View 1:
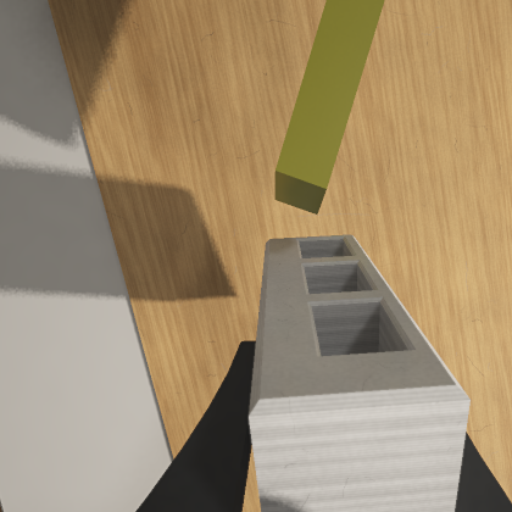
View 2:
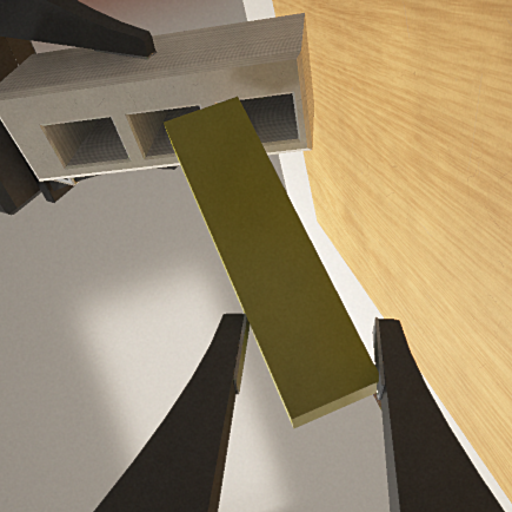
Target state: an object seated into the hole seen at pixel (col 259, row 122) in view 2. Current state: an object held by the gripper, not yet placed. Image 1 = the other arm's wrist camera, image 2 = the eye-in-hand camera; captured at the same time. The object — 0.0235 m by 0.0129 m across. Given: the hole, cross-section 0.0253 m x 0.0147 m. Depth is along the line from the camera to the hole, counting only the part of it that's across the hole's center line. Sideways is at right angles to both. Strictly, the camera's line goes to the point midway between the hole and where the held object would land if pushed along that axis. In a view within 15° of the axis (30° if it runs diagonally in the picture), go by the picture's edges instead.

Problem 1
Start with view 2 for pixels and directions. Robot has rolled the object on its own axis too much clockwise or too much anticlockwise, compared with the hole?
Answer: clockwise

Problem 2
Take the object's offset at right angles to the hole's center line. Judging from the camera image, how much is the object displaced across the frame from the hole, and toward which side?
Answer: 15.6 mm toward the left

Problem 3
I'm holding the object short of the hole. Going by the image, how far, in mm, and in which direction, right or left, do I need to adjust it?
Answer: 15.6 mm, right

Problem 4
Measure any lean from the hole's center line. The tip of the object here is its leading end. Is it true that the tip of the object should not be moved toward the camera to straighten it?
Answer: Yes

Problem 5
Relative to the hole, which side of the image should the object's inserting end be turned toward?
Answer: Right

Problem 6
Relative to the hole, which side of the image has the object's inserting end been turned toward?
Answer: Left
